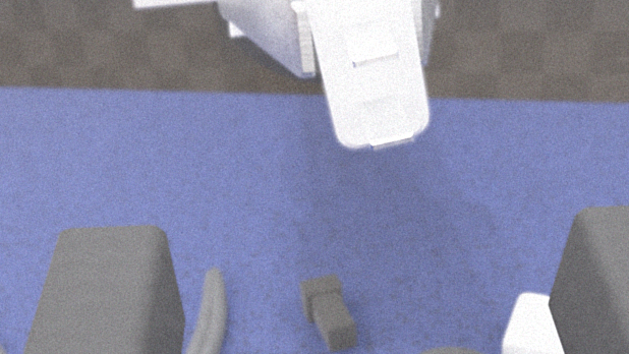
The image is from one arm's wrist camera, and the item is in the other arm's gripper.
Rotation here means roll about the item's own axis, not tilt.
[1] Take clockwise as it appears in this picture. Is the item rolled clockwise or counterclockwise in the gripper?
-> counterclockwise
